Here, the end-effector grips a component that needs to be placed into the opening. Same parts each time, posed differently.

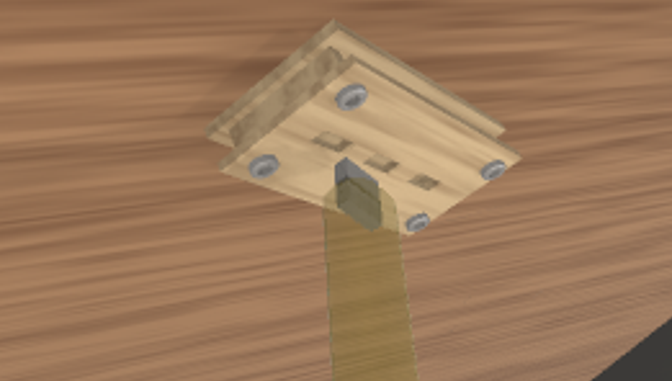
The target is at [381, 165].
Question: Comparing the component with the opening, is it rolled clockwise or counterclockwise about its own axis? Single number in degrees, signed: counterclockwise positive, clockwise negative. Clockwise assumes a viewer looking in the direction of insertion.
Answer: 2
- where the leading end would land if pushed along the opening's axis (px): [346, 153]

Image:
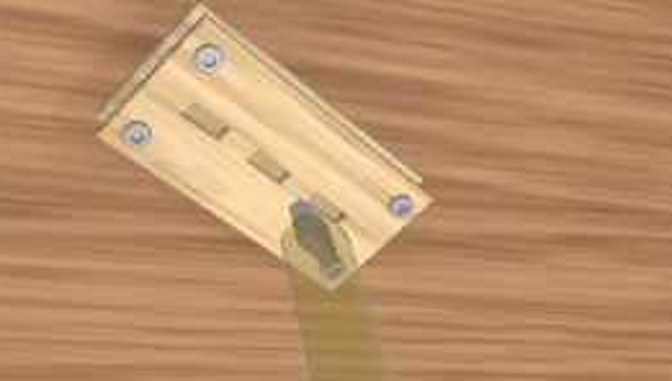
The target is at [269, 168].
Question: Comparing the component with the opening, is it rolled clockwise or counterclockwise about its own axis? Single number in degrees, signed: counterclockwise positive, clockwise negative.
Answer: -8
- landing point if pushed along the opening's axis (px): [291, 168]

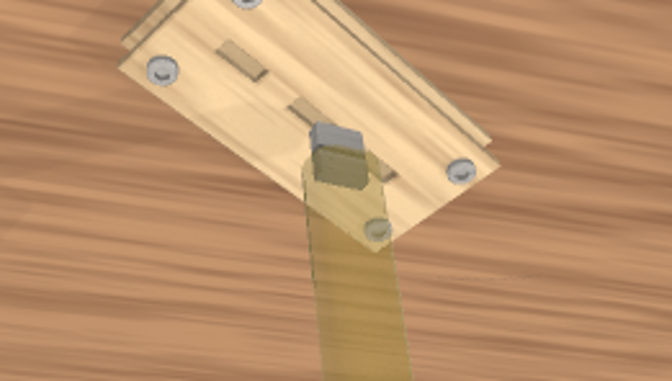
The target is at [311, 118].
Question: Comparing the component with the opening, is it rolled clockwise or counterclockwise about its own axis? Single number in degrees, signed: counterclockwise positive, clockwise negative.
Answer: 22
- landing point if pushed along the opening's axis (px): [333, 116]

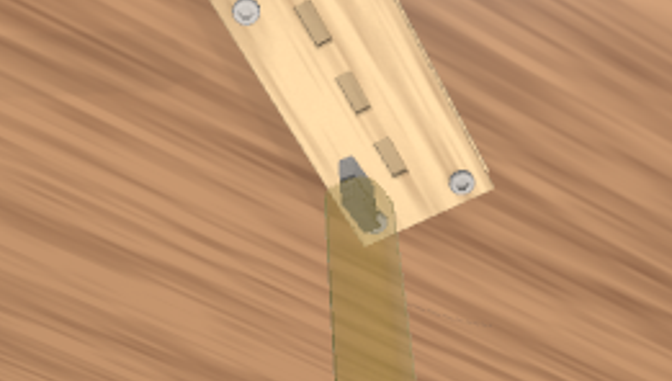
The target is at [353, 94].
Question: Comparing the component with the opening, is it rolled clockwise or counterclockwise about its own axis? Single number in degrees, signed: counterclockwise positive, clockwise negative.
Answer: 0
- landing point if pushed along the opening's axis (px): [349, 113]

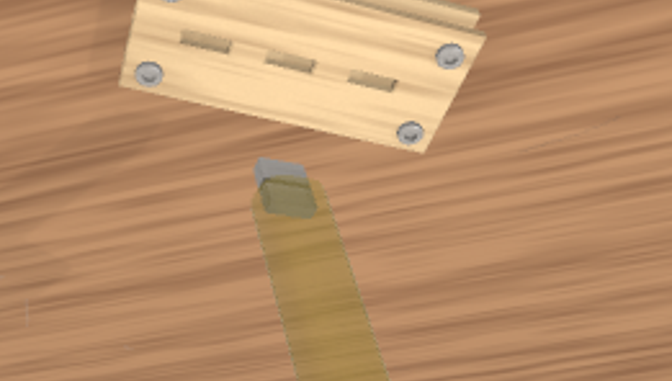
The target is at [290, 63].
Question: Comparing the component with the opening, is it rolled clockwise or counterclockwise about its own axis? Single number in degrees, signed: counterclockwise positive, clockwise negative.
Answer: -8
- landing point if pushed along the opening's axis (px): [277, 78]

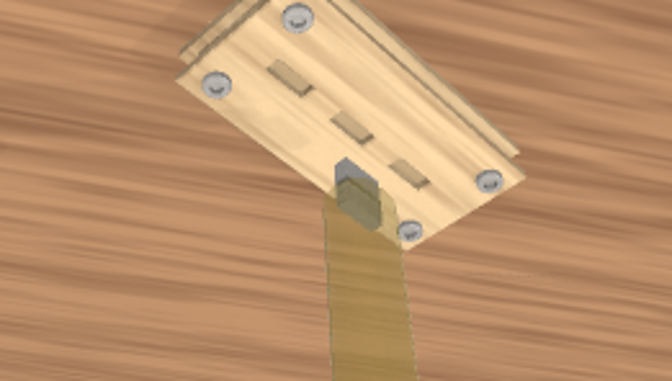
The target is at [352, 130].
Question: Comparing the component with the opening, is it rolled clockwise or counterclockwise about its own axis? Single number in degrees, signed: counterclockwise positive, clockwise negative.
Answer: 0
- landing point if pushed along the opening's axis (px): [352, 130]
